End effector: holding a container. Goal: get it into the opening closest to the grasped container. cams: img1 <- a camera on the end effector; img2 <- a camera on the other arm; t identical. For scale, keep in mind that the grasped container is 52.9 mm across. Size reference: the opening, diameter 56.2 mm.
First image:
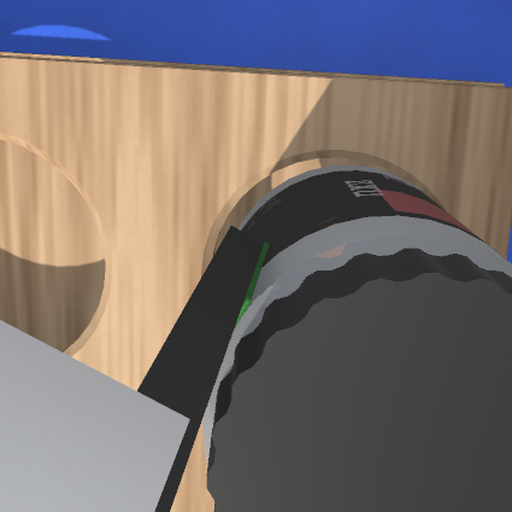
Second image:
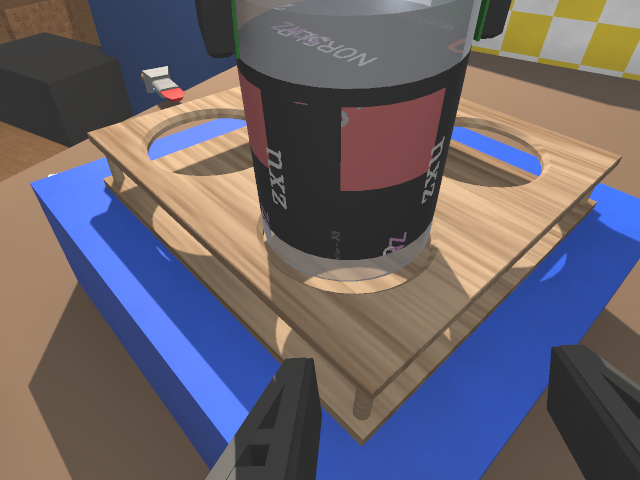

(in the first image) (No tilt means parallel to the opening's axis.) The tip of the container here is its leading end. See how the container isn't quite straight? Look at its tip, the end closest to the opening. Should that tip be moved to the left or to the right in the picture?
Right
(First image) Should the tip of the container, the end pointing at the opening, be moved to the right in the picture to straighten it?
Yes
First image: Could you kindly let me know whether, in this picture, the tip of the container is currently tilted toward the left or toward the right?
The tip is tilted toward the left.
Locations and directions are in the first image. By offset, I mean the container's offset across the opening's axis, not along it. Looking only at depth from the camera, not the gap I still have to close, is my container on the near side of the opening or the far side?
It's on the near side.
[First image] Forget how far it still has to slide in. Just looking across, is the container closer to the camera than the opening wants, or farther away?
closer
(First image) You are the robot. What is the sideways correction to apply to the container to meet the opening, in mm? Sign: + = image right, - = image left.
-2.3 mm
